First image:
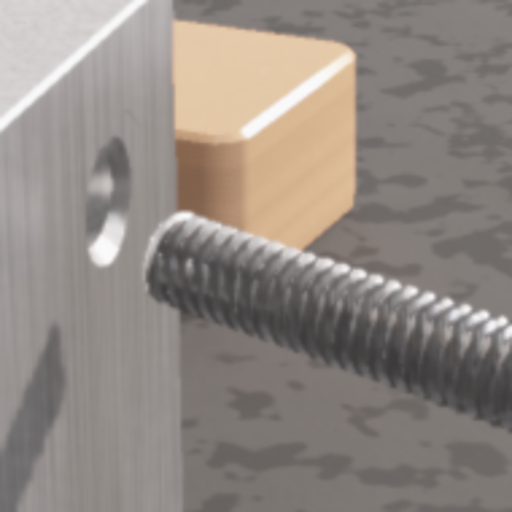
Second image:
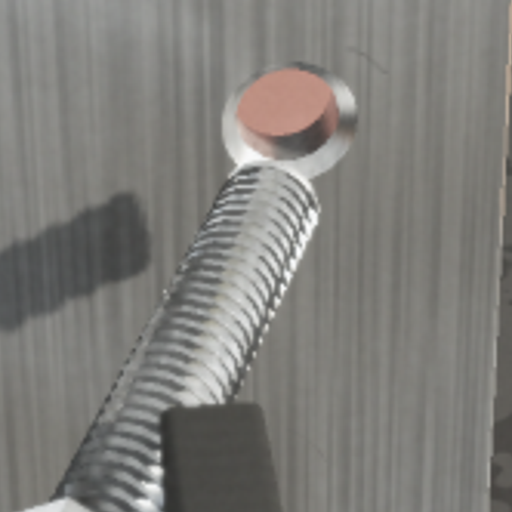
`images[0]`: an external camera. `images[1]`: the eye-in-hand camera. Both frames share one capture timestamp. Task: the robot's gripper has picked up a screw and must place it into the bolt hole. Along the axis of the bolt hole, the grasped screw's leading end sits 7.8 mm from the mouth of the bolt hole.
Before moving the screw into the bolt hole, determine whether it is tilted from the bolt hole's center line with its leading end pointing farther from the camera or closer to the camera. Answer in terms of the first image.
Farther
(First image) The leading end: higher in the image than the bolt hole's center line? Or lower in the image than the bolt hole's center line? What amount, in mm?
Lower, 5.0 mm
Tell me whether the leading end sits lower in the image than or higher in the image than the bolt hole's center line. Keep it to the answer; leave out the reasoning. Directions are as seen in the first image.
Lower
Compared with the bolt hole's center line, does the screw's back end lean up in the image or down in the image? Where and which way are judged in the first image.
Down
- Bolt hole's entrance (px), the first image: (108, 200)
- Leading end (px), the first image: (172, 257)
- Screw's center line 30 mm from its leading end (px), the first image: (416, 342)
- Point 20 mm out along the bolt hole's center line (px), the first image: (295, 222)
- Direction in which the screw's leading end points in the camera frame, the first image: [-0.68, -0.23, 0.70]
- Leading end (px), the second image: (271, 200)
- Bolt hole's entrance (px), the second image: (289, 123)
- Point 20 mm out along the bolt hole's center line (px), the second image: (317, 225)
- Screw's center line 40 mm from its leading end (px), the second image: (148, 443)
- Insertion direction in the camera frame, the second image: [-0.04, -0.46, 0.89]
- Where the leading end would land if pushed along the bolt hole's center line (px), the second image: (262, 162)
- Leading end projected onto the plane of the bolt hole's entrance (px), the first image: (100, 248)
